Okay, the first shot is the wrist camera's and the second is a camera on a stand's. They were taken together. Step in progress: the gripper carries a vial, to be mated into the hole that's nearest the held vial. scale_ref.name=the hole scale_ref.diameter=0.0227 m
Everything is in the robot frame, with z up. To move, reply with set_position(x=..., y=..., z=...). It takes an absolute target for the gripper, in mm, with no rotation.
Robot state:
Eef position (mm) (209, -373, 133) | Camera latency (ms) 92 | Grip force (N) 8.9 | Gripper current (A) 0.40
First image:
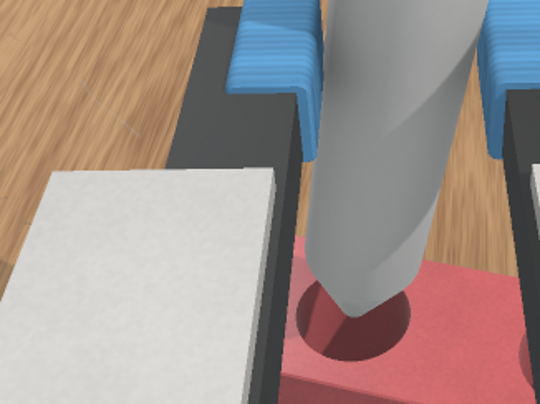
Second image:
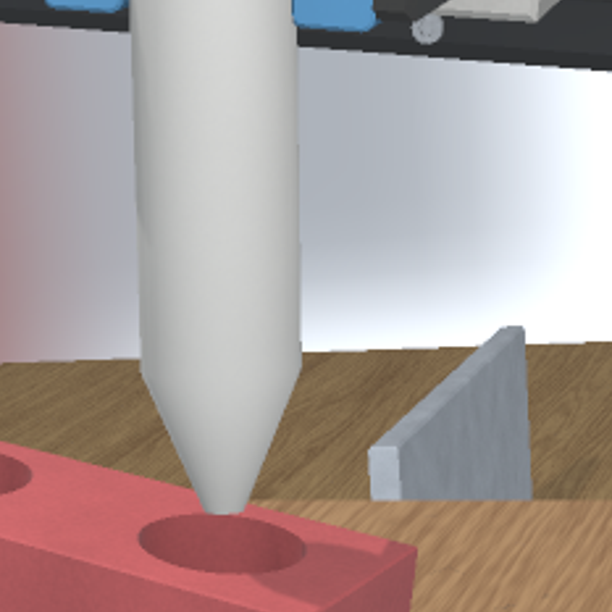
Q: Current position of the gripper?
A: (209, -373, 133)
